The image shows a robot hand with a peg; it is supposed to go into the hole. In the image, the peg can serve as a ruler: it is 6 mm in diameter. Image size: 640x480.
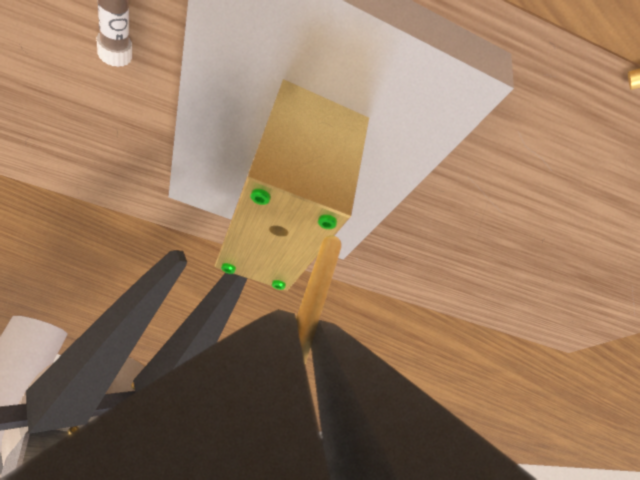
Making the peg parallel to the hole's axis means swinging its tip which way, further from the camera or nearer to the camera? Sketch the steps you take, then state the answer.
Tip at (334, 237)
30 mm back along its center line: (304, 327)
If it were straight, that would be at (314, 332)
The difference has a component of 2.0 px nearer to the camera
At about 1.28 px/mm, that's 2.0 / 1.28 = 1.6 mm
Its rear end leans asin(1.6 / 30) = 3° that way, so its tip points further from the camera
Final answer: Nearer

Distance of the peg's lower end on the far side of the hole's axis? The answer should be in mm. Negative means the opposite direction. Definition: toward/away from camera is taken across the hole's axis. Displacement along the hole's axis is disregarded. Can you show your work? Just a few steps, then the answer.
Tip at (334, 237), hole at (278, 231)
Gap along the axis ≈ 6.5 mm
Pushed straight in, it lands at (337, 219)
Its miss has a component of 25.0 px nearer to the camera
Scale that way ≈ 1.66 px/mm
Offset = 25.0 / 1.66 = 15.1 mm
Final answer: -15.1

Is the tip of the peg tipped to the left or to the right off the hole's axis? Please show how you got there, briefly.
Tip at (334, 237)
30 mm back along its center line: (304, 327)
If it were straight, that would be at (314, 332)
The difference has a component of 11.1 px to the left
At about 3.81 px/mm, that's 11.1 / 3.81 = 2.9 mm
Its rear end leans asin(2.9 / 30) = 6° that way, so its tip points to the right
Final answer: Right

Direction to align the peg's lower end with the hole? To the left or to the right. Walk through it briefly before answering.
Tip at (334, 237), hole at (278, 231)
Gap along the axis ≈ 6.5 mm
Pushed straight in, it lands at (337, 219)
Its miss has a component of 54.5 px to the right
Scale that way ≈ 3.11 px/mm
Offset = 54.5 / 3.11 = 17.5 mm
Final answer: Left

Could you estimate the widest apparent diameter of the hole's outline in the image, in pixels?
20 px

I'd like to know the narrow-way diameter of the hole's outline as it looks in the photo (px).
10 px

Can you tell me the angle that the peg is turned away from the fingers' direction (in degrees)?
55°

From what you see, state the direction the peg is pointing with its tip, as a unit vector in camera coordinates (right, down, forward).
[0.26, -0.79, 0.56]

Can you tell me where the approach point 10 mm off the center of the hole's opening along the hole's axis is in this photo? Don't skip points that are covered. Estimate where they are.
(271, 256)

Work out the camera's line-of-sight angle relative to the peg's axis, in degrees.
55°

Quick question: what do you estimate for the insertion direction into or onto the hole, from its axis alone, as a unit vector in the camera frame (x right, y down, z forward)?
[0.18, -0.84, 0.51]

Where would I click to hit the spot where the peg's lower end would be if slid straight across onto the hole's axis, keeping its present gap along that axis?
(274, 247)
